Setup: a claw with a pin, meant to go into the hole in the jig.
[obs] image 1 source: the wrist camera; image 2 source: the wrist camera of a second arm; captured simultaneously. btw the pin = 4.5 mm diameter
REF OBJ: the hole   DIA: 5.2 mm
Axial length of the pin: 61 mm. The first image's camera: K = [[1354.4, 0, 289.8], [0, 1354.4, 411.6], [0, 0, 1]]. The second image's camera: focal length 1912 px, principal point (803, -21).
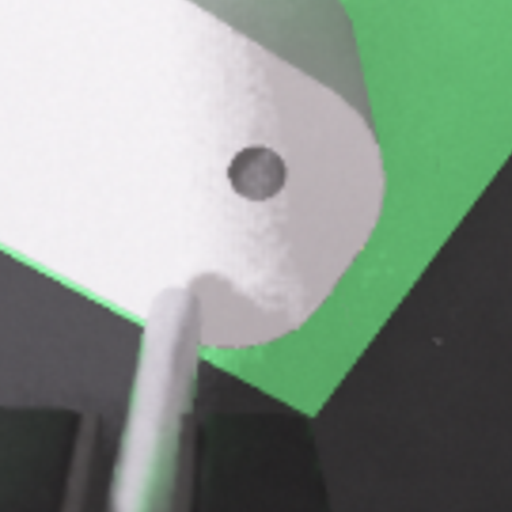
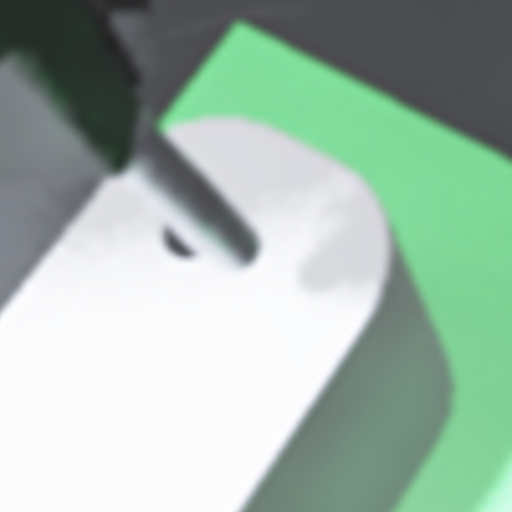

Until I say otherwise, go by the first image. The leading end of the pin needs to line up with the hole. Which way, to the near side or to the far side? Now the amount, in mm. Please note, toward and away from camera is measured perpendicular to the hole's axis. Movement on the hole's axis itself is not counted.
Near side, 8.0 mm
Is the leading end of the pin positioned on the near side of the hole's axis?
No
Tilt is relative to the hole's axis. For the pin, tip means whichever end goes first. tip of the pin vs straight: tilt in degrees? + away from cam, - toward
+7°
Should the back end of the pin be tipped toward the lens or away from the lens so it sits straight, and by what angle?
Away from the lens, 7°
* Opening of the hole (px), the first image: (257, 173)
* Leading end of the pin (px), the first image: (175, 312)
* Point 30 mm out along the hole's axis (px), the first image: (256, 332)
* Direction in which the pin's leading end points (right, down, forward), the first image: [-0.02, -0.40, 0.92]
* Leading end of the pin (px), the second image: (237, 249)
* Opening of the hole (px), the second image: (190, 233)
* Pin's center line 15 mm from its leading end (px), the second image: (163, 175)
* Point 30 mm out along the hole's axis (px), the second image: (86, 81)
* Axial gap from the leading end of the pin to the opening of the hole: 12.2 mm
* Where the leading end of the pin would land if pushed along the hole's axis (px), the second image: (270, 300)
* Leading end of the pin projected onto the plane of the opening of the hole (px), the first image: (183, 251)
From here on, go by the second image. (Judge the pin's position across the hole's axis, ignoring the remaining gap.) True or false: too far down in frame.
True
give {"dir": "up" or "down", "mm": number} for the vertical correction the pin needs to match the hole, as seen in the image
{"dir": "up", "mm": 6.2}
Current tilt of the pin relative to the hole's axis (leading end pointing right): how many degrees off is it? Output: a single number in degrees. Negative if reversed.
+7
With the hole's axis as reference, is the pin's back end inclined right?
No
